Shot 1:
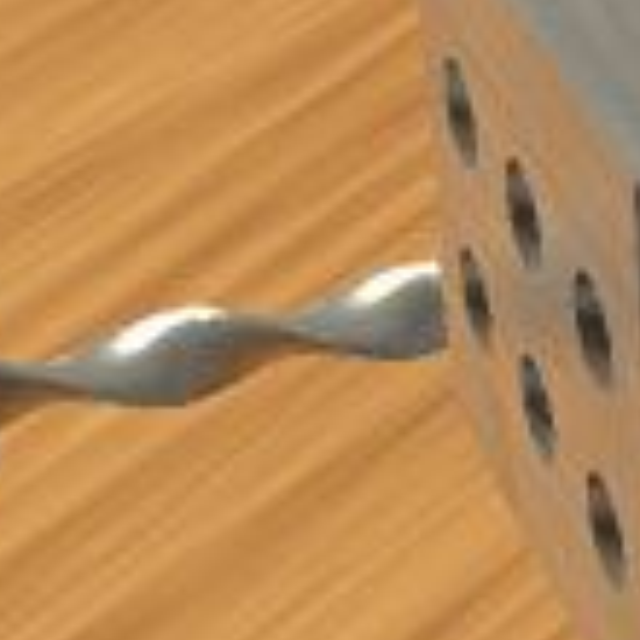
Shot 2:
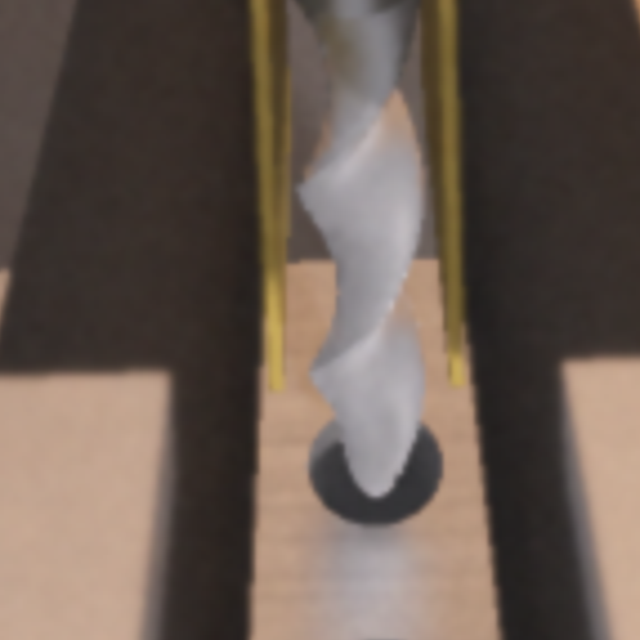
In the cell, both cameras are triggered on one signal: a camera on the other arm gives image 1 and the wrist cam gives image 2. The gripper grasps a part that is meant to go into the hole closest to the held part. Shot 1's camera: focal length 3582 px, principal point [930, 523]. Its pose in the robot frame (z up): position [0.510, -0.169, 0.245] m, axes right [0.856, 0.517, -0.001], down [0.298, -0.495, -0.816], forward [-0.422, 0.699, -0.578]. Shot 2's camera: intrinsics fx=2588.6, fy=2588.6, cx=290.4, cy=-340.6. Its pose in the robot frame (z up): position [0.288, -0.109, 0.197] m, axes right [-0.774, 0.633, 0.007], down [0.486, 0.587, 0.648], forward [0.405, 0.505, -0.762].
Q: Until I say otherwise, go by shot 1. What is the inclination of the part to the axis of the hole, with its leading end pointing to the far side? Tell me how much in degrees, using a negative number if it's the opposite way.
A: 0
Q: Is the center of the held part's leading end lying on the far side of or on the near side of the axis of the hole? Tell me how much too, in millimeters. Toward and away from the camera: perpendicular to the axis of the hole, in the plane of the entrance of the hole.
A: near side, 1 mm
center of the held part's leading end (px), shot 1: [439, 306]
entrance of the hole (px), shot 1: [476, 303]
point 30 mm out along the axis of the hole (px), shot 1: [55, 388]
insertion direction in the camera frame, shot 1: [0.93, -0.22, 0.30]
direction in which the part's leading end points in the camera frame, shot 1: [0.93, -0.21, 0.31]
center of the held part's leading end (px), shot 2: [369, 446]
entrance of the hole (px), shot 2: [375, 464]
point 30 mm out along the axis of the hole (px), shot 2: [365, 143]
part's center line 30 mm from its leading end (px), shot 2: [357, 120]
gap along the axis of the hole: 3 mm
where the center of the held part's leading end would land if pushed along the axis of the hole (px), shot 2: [370, 472]
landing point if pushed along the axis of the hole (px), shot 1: [477, 299]
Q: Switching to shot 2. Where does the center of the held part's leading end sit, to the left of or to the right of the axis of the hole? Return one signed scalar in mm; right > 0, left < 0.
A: 0
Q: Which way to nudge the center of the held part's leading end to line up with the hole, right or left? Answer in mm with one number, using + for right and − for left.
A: 0
